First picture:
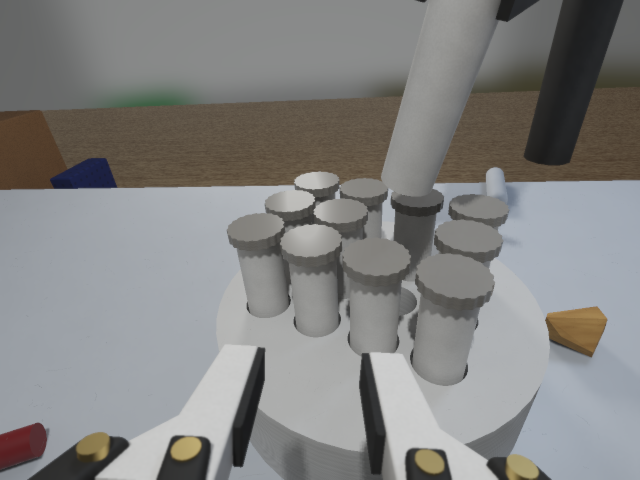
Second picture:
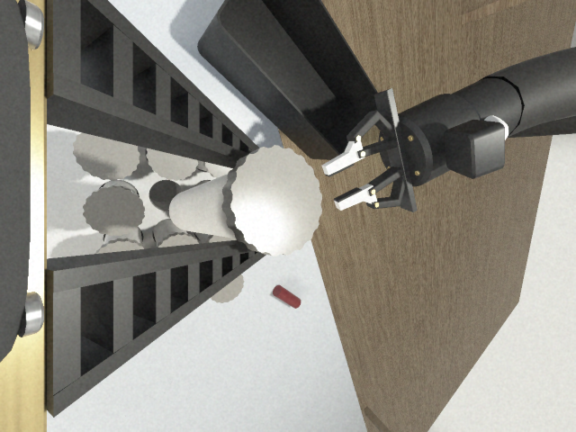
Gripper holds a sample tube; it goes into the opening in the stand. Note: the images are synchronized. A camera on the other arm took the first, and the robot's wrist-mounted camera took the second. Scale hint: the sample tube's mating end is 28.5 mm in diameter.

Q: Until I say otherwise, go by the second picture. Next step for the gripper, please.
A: Swing the sample tube's back end 5 deg to the left and 13 deg toward the bottom of the picture, pivoting on its tip. Shift the sample tube 5 mm to the left and 3 mm toward the bottom of the picture. Then push it straight in.
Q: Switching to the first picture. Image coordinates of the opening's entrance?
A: (393, 299)
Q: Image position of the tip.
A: (406, 183)
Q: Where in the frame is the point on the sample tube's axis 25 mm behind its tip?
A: (420, 141)
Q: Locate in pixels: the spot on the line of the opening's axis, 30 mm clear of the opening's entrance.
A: (396, 264)
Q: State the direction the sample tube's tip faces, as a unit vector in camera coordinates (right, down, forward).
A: [-0.12, 0.74, 0.66]
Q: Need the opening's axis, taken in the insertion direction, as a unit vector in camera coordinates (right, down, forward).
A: [0.05, 0.85, 0.53]
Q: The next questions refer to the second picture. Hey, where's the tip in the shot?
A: (190, 210)
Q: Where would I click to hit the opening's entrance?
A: (167, 195)
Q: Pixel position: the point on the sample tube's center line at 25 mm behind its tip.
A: (201, 209)
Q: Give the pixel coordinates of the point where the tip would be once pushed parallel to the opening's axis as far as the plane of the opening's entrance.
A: (172, 192)
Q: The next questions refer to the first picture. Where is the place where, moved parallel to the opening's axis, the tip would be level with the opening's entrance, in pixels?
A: (396, 305)
